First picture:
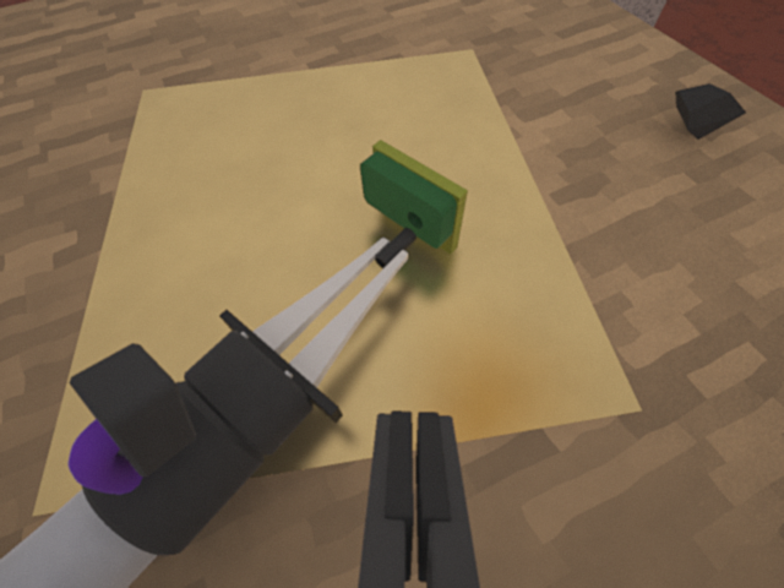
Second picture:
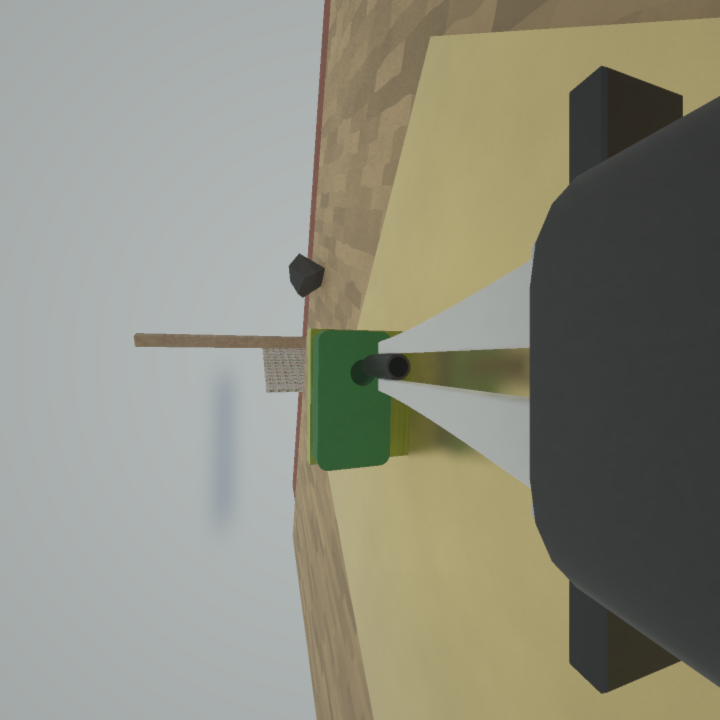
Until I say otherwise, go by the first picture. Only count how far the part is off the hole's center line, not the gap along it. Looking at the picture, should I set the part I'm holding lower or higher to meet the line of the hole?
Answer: higher

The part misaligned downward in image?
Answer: Yes

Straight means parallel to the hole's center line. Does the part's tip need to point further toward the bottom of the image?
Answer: Yes

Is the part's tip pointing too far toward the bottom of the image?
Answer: No
